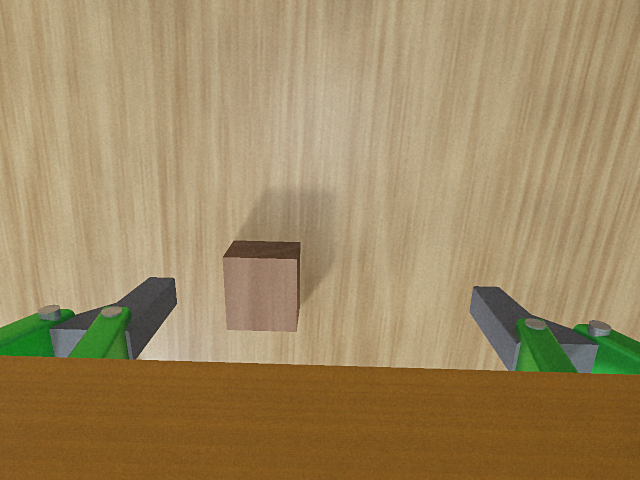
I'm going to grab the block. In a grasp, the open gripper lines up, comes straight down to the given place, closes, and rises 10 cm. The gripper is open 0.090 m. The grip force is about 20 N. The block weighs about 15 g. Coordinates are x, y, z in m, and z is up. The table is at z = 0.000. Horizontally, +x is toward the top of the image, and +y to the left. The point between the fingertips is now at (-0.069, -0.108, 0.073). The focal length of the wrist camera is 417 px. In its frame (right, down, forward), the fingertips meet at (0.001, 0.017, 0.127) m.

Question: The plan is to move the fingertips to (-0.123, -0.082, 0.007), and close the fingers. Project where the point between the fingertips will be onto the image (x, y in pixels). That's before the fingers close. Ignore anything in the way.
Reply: (272, 334)

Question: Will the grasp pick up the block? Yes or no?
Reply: No

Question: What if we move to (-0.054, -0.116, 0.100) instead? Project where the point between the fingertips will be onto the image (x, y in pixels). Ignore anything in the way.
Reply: (356, 289)

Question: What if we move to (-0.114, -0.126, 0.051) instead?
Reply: (371, 374)

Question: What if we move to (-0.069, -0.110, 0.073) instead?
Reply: (328, 295)

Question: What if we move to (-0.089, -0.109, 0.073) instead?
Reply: (325, 352)

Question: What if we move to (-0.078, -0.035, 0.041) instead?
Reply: (137, 277)

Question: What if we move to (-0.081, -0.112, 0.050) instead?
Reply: (334, 298)

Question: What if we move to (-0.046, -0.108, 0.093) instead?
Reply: (322, 246)

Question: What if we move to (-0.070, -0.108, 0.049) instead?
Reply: (323, 269)
